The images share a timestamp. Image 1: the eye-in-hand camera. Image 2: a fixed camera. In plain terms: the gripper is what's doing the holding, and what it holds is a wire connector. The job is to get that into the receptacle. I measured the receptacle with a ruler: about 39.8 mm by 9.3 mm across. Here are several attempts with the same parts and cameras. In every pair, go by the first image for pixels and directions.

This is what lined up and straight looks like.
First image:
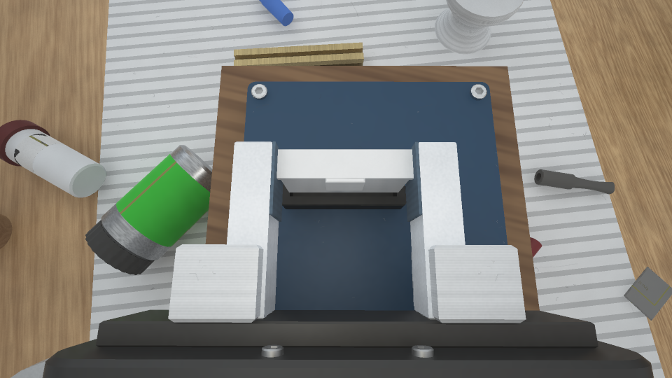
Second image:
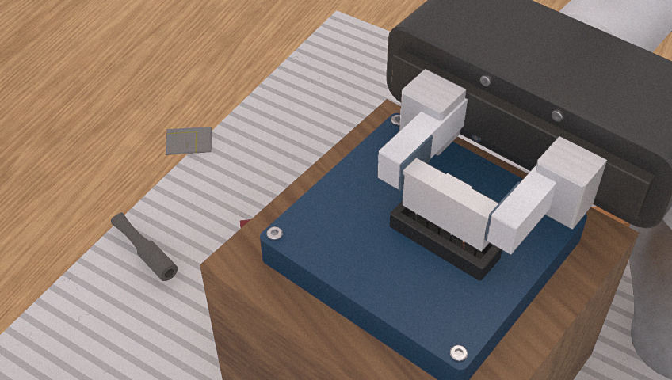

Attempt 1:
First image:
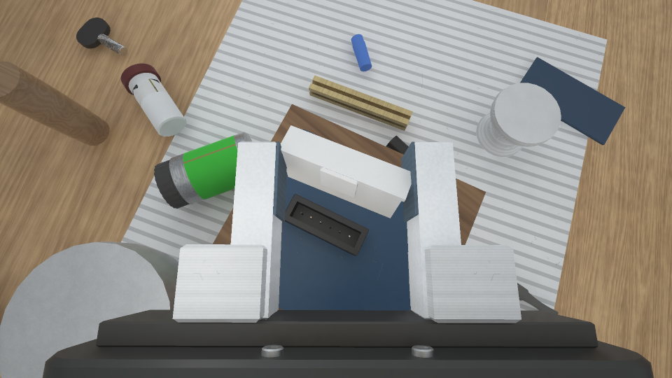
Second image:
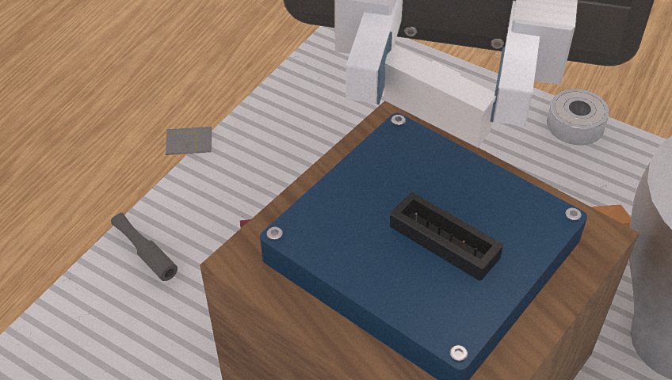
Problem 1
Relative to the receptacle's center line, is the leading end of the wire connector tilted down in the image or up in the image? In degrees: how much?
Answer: down, 8°

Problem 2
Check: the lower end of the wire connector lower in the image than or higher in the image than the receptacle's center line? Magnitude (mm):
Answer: higher, 5.0 mm

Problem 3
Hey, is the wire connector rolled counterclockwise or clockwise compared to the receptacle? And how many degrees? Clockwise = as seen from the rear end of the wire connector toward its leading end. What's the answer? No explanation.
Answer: counterclockwise, 3°

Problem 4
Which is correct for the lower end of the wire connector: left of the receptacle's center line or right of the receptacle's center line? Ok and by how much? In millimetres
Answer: right, 8.5 mm
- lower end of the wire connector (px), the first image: [342, 187]
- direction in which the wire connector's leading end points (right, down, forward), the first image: [-0.02, 0.36, 0.93]

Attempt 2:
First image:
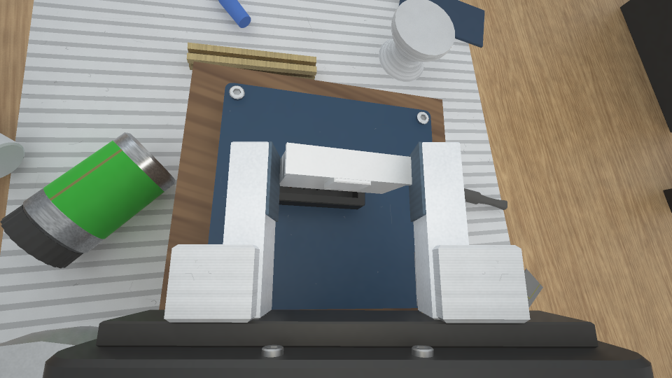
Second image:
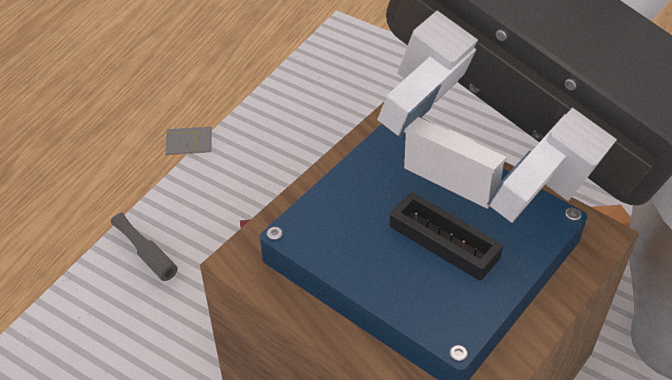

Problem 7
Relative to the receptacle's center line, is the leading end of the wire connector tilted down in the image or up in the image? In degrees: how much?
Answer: up, 4°

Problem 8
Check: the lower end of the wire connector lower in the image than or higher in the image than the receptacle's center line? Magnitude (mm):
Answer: lower, 3.8 mm

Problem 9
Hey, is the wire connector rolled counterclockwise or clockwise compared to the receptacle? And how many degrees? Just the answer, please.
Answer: counterclockwise, 1°

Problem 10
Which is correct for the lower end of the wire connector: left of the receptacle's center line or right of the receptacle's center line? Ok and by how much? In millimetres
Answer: right, 2.7 mm
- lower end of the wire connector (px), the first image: [332, 178]
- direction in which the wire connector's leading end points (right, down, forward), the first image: [-0.31, 0.17, 0.94]

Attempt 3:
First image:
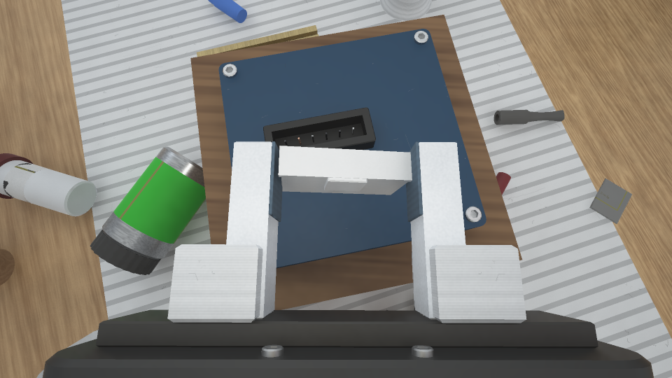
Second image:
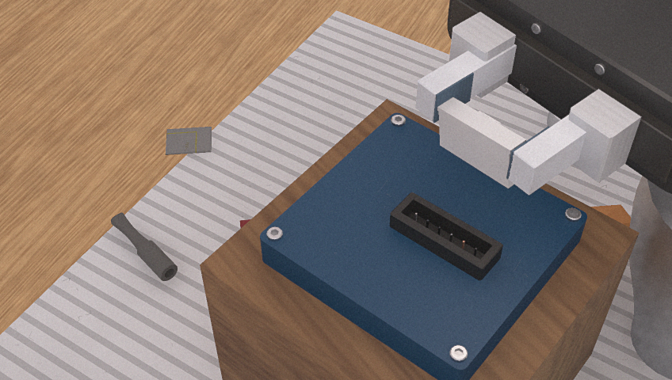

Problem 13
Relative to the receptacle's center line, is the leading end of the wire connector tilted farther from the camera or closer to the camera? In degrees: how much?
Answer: 0°

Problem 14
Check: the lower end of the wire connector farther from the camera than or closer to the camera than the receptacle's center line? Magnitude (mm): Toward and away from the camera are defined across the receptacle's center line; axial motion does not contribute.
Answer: closer, 26.2 mm

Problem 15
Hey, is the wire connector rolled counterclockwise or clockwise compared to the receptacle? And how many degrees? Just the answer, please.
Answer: clockwise, 11°

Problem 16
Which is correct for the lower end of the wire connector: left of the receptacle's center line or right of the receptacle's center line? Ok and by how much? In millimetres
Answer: right, 5.7 mm
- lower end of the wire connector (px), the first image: [337, 181]
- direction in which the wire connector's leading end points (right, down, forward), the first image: [-0.14, 0.24, 0.96]

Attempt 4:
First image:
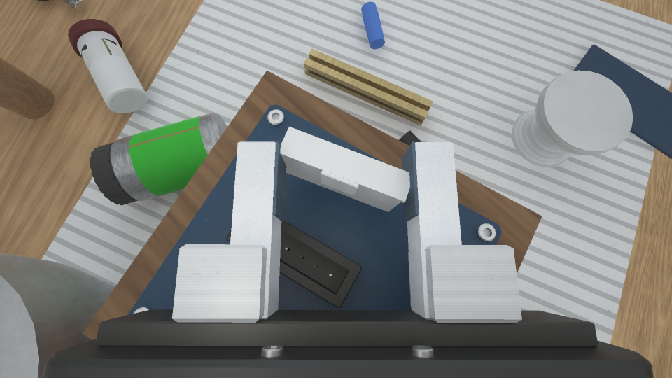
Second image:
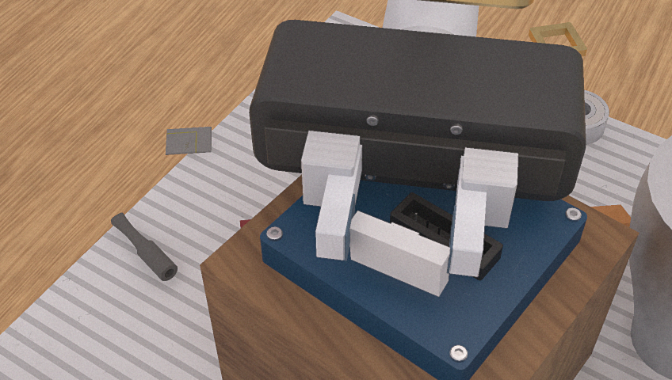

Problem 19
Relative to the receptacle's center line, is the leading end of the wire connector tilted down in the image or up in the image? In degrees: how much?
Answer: down, 1°

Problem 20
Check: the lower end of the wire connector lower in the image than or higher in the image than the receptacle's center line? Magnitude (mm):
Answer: higher, 25.2 mm

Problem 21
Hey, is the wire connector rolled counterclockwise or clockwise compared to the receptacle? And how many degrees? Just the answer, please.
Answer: counterclockwise, 9°

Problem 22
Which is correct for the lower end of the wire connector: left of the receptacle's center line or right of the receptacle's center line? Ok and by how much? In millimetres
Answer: right, 16.8 mm
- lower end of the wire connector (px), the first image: [341, 181]
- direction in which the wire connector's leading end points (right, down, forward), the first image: [-0.05, 0.24, 0.97]
